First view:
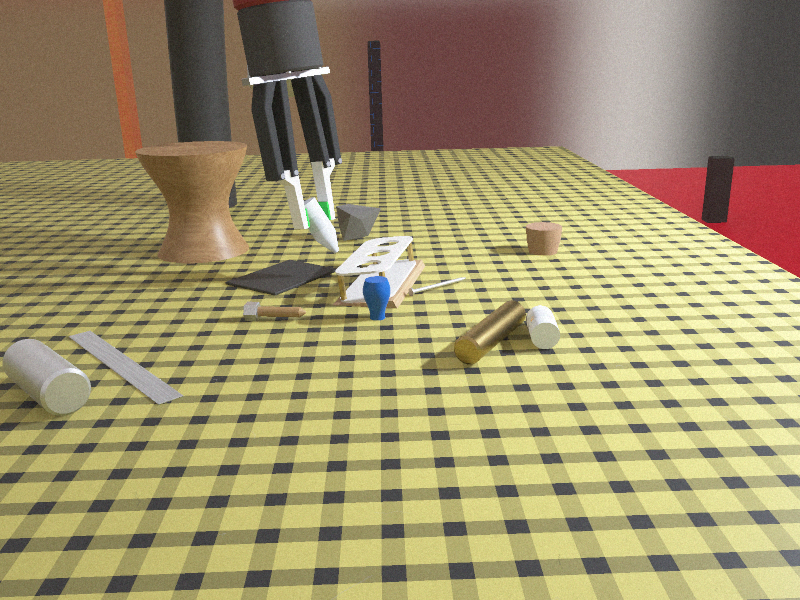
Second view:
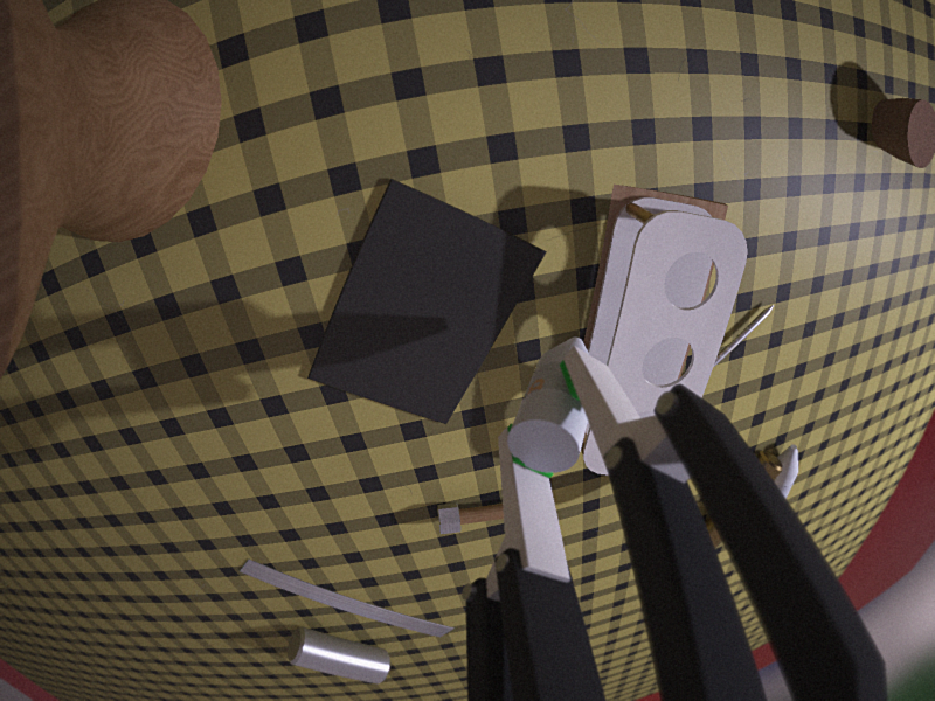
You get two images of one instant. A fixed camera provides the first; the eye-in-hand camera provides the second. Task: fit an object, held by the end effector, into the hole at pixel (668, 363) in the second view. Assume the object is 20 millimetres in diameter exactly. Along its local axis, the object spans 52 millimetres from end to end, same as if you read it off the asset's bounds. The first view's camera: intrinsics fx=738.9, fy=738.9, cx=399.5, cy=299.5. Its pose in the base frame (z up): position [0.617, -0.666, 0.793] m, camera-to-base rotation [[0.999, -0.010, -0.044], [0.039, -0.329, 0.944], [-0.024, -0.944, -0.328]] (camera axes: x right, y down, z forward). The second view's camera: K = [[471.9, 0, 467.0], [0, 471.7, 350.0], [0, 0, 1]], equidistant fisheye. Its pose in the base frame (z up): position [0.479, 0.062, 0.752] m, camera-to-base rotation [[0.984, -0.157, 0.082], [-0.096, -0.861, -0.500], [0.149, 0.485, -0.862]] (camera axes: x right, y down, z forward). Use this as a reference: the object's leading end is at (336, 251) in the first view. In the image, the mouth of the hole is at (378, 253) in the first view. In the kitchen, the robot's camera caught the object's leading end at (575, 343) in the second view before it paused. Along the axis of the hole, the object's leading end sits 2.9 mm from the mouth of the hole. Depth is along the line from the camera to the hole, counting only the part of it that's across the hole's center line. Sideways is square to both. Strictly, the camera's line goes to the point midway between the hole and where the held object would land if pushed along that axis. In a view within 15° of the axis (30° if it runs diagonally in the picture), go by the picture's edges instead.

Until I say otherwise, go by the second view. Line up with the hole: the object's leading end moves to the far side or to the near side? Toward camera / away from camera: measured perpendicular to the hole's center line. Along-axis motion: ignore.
Far side
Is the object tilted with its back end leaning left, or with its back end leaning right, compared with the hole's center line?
Left
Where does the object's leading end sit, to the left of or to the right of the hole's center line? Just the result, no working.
Left
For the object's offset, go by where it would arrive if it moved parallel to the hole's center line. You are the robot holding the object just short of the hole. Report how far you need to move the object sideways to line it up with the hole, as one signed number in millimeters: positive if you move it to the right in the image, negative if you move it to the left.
+25.4 mm
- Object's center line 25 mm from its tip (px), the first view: (321, 228)
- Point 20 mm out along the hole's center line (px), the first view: (374, 231)
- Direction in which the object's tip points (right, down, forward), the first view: [0.51, 0.80, 0.32]
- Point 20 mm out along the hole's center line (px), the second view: (689, 391)
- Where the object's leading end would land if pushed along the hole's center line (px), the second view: (574, 339)
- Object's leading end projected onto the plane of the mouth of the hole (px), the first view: (337, 254)
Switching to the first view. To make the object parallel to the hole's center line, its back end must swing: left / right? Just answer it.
Right
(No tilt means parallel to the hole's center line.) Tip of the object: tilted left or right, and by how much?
Right by 22.7°
